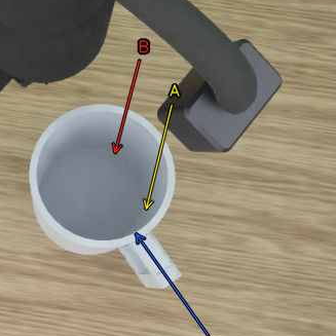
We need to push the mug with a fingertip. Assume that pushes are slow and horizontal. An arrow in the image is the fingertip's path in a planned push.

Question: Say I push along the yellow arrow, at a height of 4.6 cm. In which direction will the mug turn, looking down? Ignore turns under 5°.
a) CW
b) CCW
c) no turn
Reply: a
